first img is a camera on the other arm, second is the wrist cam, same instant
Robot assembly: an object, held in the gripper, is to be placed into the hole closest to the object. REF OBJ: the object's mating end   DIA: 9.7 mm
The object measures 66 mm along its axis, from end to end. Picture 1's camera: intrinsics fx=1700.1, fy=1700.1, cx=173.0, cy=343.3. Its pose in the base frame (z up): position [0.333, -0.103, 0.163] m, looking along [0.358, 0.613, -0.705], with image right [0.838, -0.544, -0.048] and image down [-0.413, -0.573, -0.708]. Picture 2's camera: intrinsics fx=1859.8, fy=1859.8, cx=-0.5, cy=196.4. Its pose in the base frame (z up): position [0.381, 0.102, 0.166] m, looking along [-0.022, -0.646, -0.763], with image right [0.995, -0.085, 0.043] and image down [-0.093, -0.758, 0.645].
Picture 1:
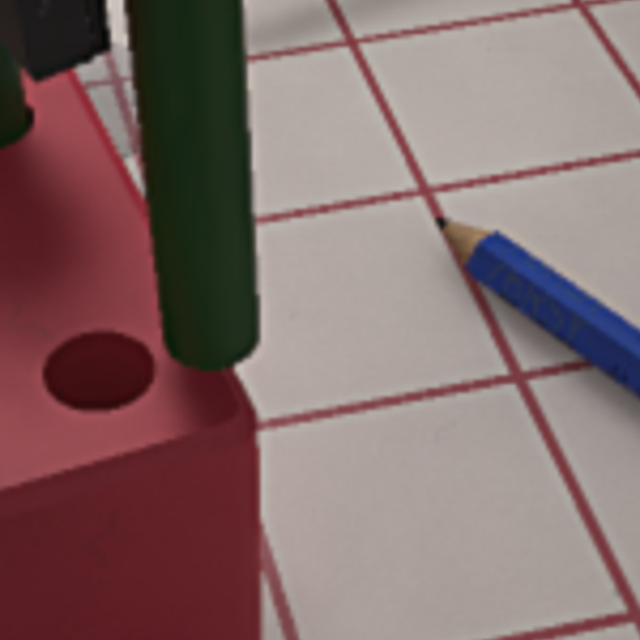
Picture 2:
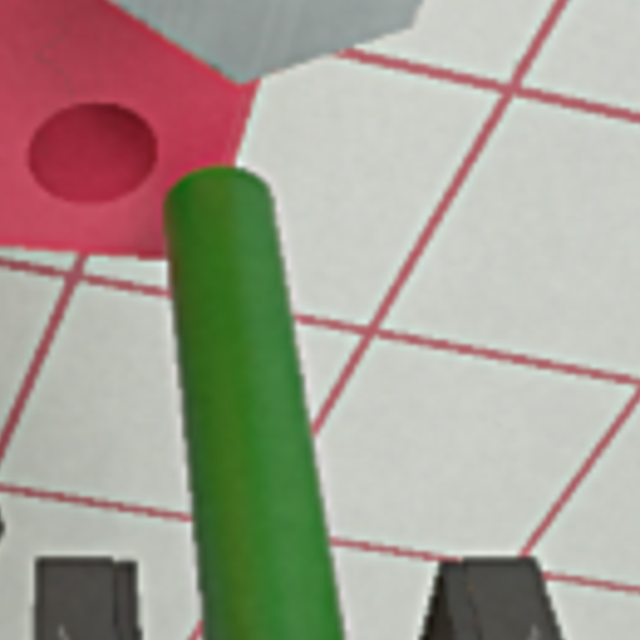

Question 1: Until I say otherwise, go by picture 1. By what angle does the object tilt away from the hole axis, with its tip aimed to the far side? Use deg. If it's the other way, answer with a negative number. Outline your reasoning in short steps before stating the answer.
Tip at [211, 334]
30 mm back along its center line: [191, 93]
If it were straight, that would be at [200, 83]
The difference has a component of 9.2 px to the near side
At about 7.06 px/mm, that's 9.2 / 7.06 = 1.3 mm
Its rear end leans asin(1.3 / 30) = 2° that way, so its tip points to the far side
Final answer: 2
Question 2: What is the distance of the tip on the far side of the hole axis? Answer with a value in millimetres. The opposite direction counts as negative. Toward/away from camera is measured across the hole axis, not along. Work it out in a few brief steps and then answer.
Picture 1: tip at [211, 334], hole at [99, 370]
Picture 2: tip at [218, 207], hole at [92, 154]
Let g be the gap along the axis, d the offset away from picture 1's camera, and s the offset to the right in picture 1
s ≈ 11.2 mm
In picture 1 it looks 2.3 mm out along the axis: 0.7 g + 0.71 d - 0.03 s = 2.3
In picture 2 it looks 5.9 mm out along the axis: 0.63 g - 0.66 d + 0.41 s = 5.9
Solving: g = 2.9 mm, d = 0.8 mm
Final answer: 0.8
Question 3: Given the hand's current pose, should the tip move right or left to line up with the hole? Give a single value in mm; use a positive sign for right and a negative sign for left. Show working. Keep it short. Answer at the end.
Tip at [211, 334], hole at [99, 370]
Gap along the axis ≈ 2.9 mm
Pushed straight in, it lands at [212, 355]
Its miss has a component of 113.9 px right
Scale that way ≈ 10.14 px/mm
Offset = 113.9 / 10.14 = 11.2 mm
Final answer: -11.2
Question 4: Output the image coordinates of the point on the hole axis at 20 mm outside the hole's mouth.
[81, 216]
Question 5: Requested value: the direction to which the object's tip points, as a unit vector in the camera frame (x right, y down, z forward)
[0.07, 0.67, 0.74]
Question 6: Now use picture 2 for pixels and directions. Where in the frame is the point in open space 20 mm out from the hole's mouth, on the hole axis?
[114, 317]
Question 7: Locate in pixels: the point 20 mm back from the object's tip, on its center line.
[240, 381]
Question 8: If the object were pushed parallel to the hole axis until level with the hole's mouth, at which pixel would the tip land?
[213, 185]
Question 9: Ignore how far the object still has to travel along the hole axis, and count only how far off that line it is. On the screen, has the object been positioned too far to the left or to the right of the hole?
It has been positioned too far to the right.
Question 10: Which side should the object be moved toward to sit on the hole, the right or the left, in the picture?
left
